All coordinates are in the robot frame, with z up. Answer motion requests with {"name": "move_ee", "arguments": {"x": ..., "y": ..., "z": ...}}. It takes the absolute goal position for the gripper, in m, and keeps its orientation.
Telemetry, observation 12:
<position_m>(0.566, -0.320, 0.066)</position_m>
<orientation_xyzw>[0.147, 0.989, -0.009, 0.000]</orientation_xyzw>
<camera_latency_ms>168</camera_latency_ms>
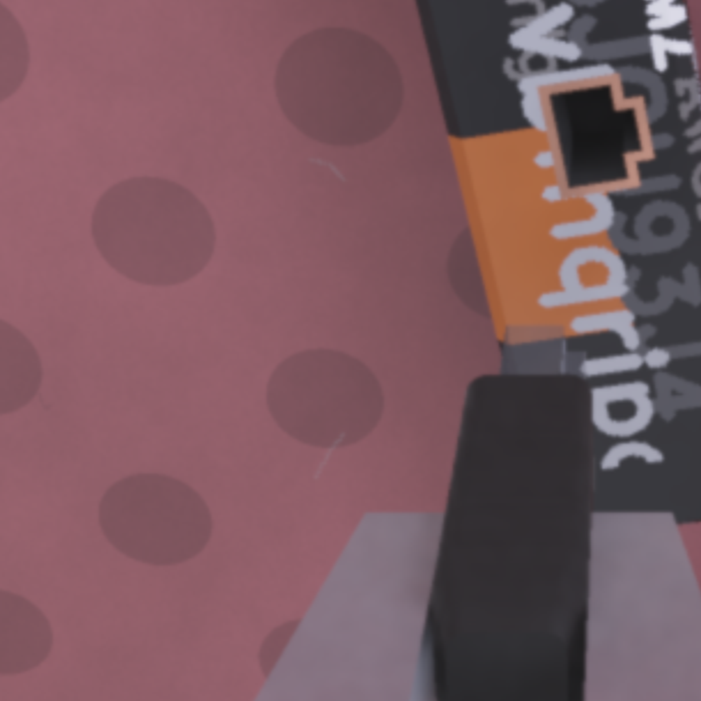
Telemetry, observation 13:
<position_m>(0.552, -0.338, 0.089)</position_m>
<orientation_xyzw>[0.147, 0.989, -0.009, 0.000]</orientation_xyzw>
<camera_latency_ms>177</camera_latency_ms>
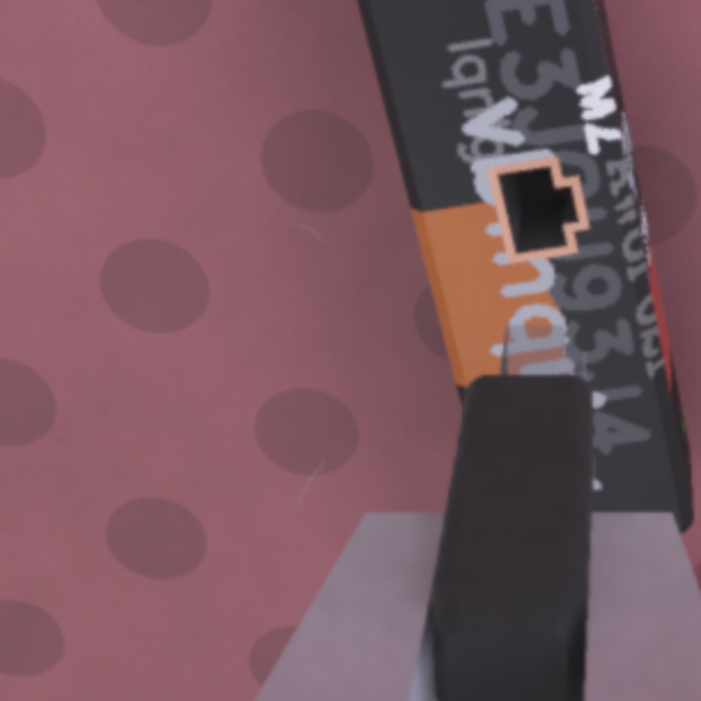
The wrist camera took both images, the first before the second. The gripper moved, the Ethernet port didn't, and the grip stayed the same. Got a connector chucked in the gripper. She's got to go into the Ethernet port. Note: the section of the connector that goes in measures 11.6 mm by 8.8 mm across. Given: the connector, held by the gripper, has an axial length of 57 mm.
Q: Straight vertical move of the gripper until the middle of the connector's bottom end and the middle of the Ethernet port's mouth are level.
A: {"name": "move_ee", "arguments": {"x": 0.552, "y": -0.338, "z": 0.053}}
